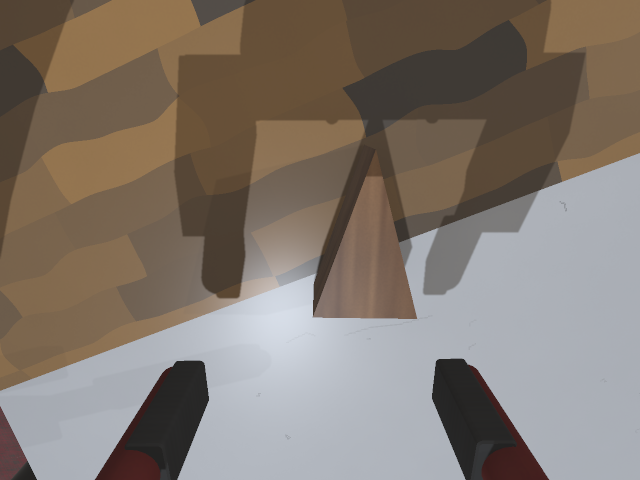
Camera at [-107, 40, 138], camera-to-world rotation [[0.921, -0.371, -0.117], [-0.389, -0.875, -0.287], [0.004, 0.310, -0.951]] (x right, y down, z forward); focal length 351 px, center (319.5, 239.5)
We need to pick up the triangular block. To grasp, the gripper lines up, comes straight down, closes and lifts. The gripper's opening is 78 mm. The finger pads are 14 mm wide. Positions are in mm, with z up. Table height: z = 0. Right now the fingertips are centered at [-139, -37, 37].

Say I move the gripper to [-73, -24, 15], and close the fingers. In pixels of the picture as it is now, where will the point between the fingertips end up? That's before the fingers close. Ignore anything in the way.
[468, 256]

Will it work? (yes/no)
no

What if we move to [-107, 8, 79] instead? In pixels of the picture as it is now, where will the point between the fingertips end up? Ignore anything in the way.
[385, 297]

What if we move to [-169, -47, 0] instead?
[269, 361]
